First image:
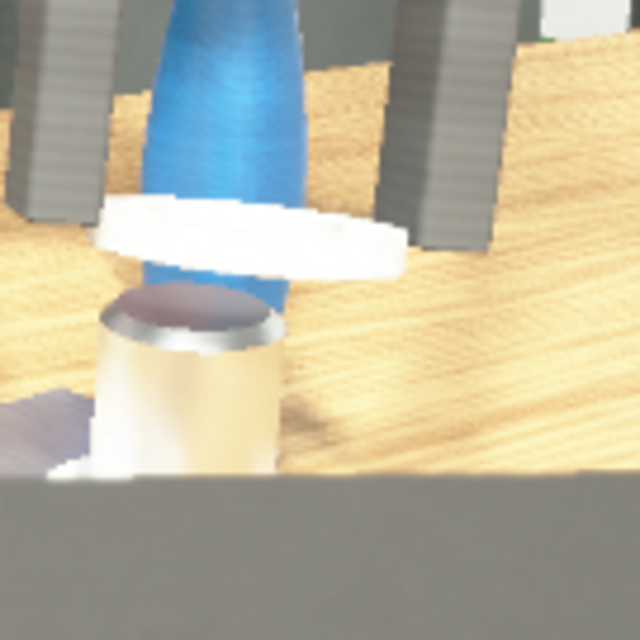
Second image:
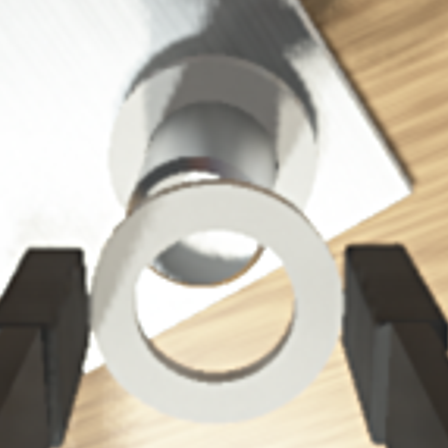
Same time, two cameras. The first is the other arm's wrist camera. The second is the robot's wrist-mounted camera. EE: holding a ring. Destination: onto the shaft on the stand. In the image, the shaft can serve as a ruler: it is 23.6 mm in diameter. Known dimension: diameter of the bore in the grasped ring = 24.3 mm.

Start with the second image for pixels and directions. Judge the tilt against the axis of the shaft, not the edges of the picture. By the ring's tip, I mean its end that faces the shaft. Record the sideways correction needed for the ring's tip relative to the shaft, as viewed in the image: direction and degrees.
Right, 3°

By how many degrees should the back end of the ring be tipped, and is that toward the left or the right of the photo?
3°, toward the left.

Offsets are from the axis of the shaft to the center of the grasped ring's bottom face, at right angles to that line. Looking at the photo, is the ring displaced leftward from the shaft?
No

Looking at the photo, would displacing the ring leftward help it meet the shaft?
Yes

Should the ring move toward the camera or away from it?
toward

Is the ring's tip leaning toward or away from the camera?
It's leaning away from the camera.
